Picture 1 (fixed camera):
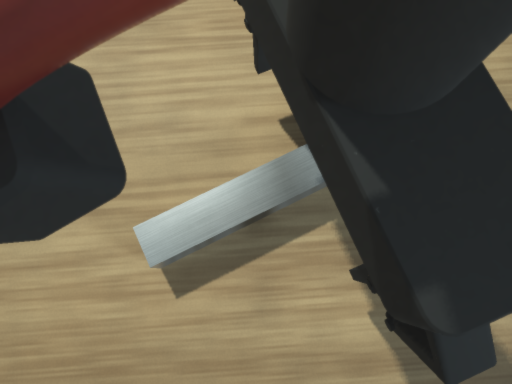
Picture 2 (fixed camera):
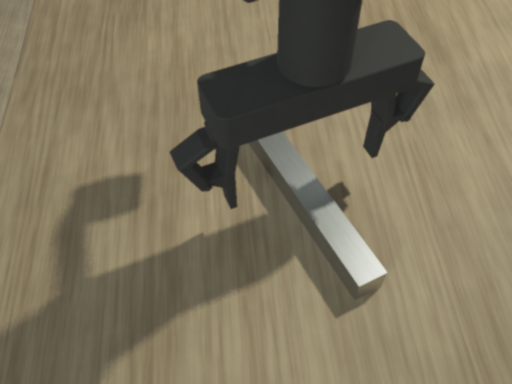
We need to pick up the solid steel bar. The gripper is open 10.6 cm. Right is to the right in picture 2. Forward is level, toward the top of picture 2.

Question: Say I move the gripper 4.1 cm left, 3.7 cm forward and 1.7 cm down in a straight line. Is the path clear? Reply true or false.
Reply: true
